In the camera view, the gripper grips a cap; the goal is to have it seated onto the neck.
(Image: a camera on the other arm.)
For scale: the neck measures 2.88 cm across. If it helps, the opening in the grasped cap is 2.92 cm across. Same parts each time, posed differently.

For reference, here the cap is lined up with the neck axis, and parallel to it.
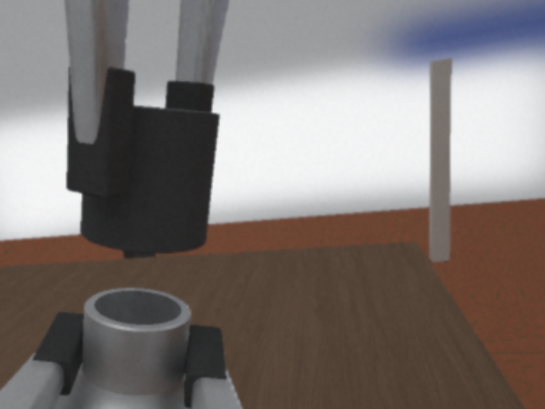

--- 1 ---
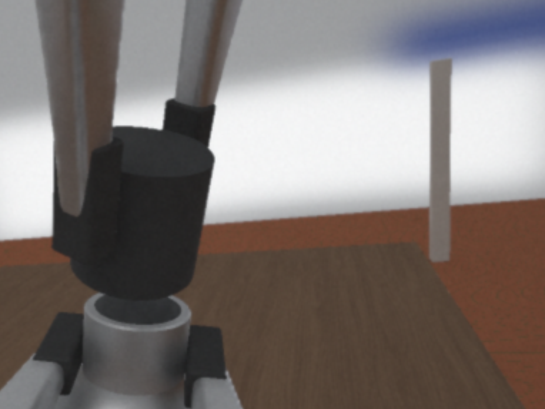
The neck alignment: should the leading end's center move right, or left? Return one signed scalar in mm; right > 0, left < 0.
2.3

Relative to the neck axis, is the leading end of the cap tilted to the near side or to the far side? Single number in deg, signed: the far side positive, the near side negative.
14

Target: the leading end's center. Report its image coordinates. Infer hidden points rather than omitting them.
(132, 264)

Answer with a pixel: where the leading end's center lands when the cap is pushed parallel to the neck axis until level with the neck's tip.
(129, 306)

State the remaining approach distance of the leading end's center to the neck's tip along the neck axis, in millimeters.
11.9 mm

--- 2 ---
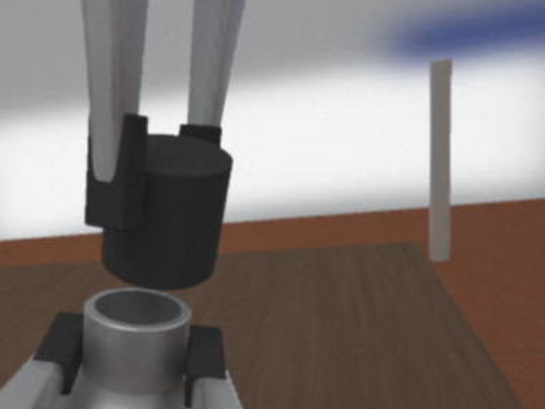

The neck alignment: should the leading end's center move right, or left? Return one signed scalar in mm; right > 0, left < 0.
-4.5

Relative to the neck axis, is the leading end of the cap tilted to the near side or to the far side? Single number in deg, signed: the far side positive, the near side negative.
13

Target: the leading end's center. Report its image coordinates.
(158, 259)

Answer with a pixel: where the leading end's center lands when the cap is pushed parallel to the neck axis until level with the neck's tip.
(155, 292)

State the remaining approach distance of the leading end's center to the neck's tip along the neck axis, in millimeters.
10.1 mm

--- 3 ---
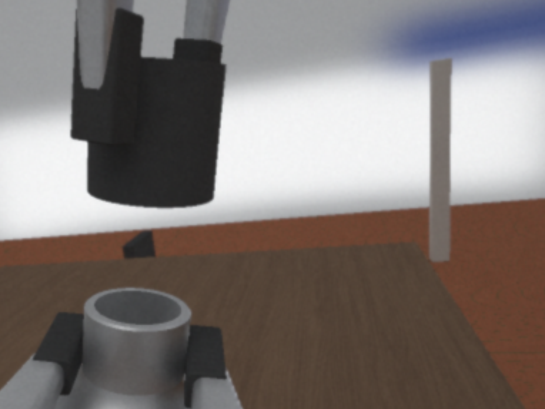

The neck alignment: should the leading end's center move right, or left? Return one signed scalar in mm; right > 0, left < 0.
-1.0

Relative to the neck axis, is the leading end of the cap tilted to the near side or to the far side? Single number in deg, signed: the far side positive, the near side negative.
1

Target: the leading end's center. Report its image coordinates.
(150, 193)

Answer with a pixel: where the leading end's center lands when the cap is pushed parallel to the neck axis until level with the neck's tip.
(142, 304)

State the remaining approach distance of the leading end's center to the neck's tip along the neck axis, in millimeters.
30.5 mm

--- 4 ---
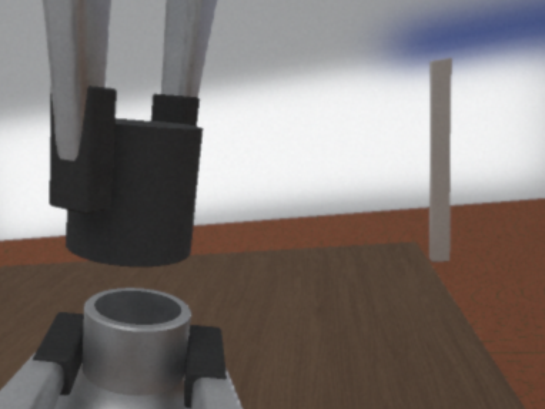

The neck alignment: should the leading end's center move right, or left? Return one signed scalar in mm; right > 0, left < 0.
3.6

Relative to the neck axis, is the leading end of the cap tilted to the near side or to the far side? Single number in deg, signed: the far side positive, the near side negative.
0

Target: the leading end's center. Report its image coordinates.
(128, 247)

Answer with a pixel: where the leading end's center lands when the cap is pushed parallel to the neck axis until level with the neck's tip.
(124, 304)

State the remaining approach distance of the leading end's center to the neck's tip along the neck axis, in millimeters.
16.2 mm

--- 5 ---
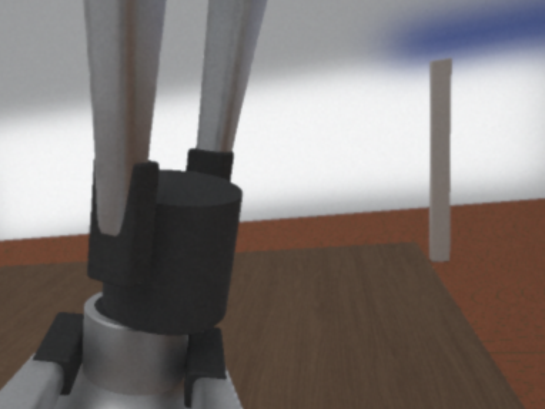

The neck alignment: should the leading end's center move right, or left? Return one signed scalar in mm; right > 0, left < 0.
-6.8

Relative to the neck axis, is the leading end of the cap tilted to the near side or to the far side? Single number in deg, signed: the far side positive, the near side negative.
6

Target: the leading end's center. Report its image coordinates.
(164, 303)

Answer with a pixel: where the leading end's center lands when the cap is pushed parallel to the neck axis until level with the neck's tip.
(163, 313)

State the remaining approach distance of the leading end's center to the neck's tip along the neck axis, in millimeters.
3.0 mm
